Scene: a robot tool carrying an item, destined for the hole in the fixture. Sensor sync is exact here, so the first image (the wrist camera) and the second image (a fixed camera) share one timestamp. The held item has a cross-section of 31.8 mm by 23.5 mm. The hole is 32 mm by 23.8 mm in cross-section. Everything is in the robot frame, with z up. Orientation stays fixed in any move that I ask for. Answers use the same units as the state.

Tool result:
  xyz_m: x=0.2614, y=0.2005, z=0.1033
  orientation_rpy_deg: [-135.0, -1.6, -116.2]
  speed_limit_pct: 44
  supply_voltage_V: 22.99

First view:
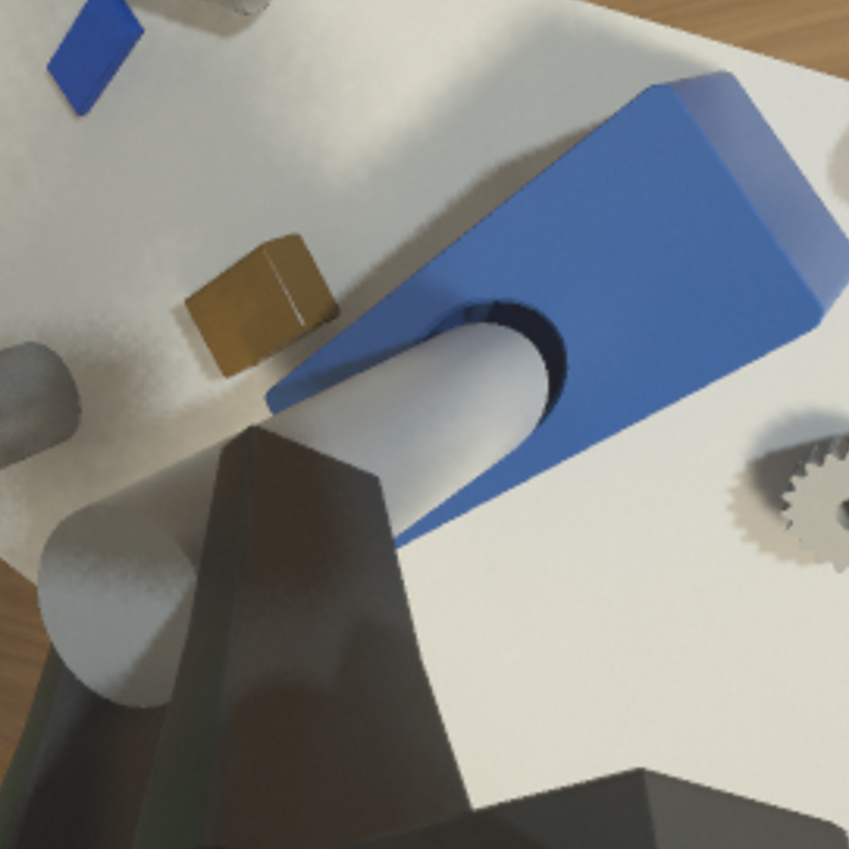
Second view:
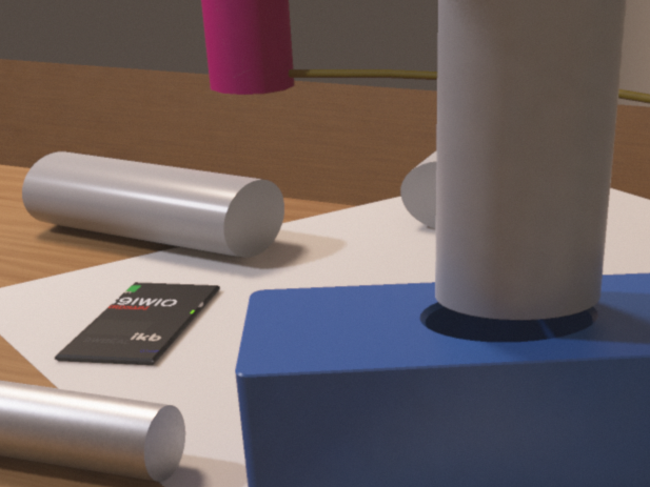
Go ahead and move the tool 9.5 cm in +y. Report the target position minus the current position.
x=0.0000, y=0.0950, z=0.0000
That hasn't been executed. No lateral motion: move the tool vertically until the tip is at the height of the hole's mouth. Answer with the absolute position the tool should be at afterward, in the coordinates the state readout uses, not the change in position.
x=0.2614, y=0.2005, z=0.0999
